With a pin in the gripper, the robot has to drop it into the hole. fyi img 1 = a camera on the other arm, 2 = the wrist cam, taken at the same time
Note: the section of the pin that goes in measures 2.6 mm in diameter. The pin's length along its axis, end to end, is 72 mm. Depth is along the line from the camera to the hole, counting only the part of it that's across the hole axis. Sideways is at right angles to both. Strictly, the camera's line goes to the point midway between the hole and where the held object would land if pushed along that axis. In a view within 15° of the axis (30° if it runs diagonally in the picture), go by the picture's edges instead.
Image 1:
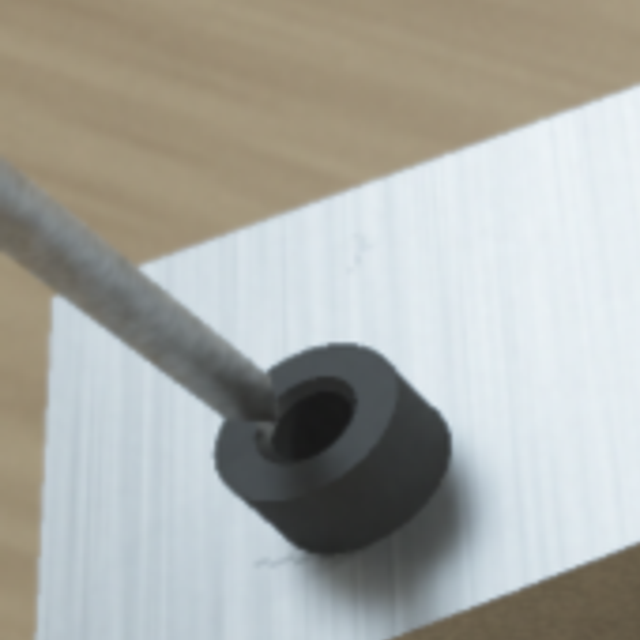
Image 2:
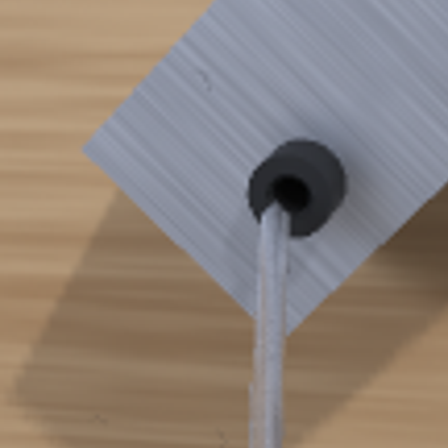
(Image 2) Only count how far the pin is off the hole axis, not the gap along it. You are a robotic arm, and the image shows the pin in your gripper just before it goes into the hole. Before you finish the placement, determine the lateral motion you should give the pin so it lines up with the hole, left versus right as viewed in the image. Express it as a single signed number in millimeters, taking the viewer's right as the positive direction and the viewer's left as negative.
+1.3 mm
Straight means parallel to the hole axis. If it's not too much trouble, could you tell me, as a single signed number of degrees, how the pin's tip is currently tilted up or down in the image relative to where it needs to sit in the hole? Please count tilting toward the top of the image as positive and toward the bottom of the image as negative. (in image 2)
+5°
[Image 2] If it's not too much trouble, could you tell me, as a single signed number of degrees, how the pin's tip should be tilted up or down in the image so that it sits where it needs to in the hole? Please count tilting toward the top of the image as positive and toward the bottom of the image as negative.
-5°
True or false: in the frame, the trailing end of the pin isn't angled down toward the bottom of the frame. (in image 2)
False
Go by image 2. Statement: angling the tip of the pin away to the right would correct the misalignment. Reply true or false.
true
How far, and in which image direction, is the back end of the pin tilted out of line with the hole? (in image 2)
16° to the right
